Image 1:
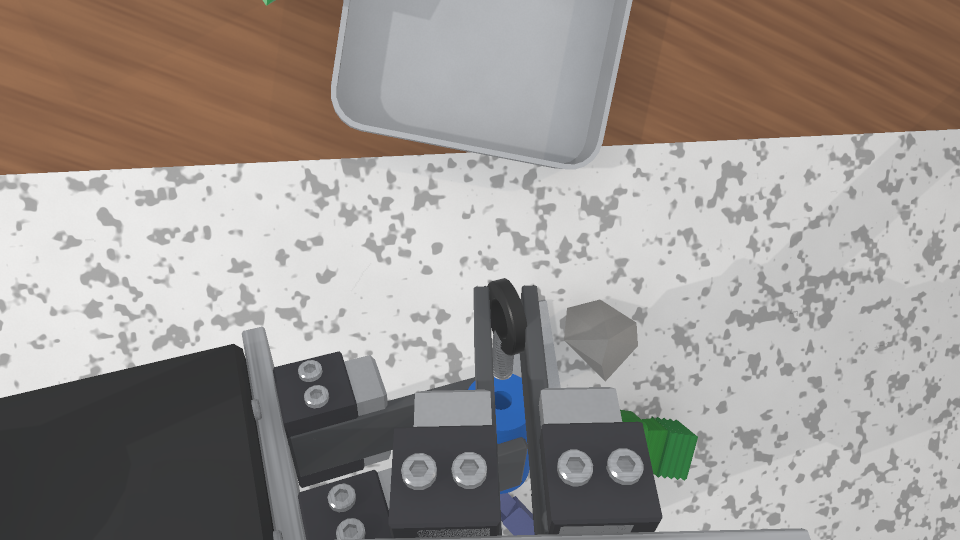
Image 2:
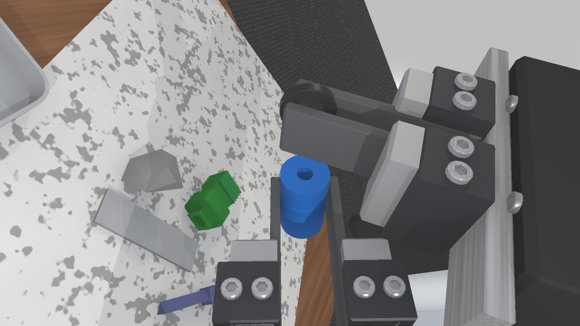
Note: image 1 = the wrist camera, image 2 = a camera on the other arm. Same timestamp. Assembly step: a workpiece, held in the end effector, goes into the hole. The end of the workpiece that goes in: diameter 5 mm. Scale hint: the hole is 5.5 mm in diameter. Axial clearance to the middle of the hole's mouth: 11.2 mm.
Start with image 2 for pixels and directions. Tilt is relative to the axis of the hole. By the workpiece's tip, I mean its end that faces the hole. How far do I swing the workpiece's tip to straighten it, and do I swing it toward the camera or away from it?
2°, away from the camera

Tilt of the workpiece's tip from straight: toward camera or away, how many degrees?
Toward, 2°

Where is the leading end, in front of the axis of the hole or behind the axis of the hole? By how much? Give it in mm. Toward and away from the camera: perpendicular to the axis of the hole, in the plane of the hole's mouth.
0.0 mm

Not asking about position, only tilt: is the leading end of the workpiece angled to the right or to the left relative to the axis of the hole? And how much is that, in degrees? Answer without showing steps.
Right, 2°

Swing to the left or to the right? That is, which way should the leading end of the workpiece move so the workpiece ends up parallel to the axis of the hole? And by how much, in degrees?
Left, 2°
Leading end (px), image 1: (502, 372)
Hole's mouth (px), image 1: (500, 400)
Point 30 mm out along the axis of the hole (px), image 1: (503, 316)
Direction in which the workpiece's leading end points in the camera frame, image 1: [-0.01, 0.75, 0.66]
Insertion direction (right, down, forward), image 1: [0.01, 0.72, 0.69]
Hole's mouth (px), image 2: (305, 173)
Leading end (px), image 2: (307, 152)
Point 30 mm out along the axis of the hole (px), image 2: (309, 108)
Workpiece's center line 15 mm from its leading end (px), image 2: (307, 117)
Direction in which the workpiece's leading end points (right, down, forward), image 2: [0.03, 0.65, 0.76]
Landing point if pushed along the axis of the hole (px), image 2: (305, 173)
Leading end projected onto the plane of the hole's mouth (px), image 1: (500, 400)
